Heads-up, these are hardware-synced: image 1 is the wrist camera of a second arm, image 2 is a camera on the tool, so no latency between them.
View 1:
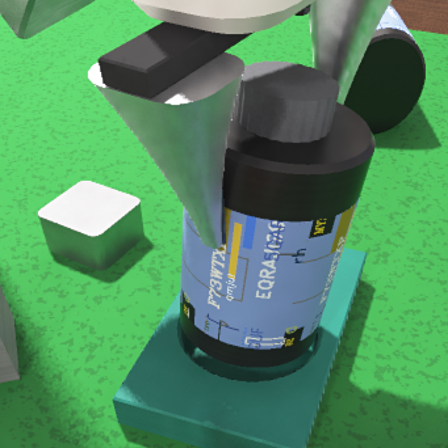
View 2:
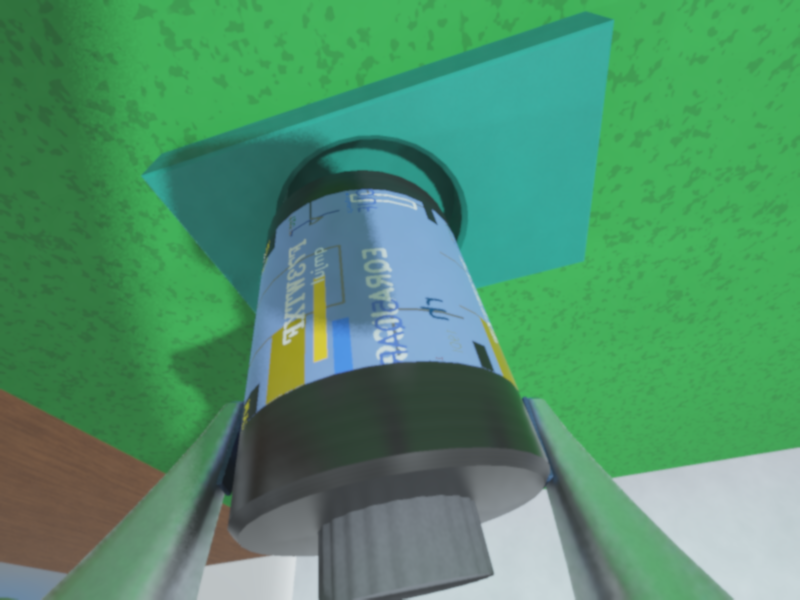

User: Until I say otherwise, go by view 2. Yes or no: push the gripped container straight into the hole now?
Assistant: No. Swing the gripped container's back end 4° left and 3° closer to the camera, pivoting on its leading end. Move the gripped container 5.2 mm right and 2.2 mm closer to the camera. Then push it straight in.
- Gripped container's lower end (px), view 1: (248, 321)
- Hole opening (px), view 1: (249, 327)
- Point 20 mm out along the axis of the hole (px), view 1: (251, 295)
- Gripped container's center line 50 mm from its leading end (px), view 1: (264, 224)
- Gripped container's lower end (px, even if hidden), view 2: (361, 250)
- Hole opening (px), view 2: (374, 232)
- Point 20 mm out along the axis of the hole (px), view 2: (376, 265)
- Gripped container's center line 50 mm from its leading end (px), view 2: (377, 365)
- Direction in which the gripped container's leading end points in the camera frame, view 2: [-0.16, -0.73, 0.66]
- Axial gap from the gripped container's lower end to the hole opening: 8.5 mm
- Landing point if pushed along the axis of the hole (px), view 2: (360, 237)
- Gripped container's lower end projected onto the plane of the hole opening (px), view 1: (247, 335)

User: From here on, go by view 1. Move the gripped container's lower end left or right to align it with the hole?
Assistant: Right

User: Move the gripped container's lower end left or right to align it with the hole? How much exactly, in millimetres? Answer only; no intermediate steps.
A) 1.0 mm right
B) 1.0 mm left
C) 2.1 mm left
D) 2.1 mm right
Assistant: A
